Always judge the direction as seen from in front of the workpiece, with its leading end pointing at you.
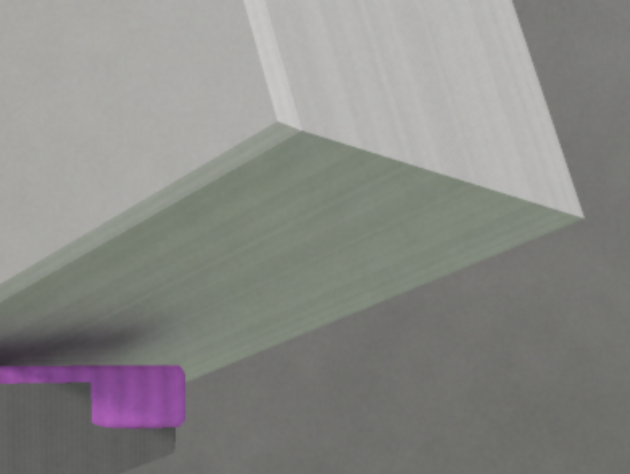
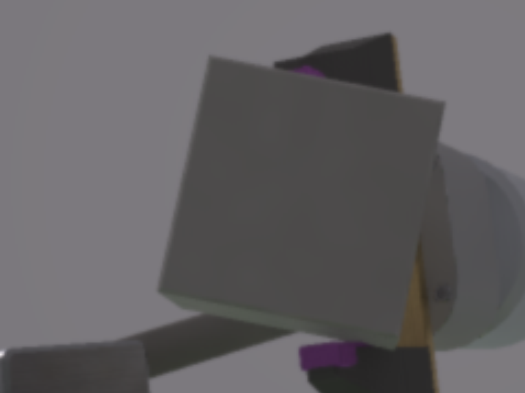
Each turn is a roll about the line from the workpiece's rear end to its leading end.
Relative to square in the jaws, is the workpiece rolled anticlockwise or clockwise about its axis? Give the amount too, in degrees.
18° clockwise
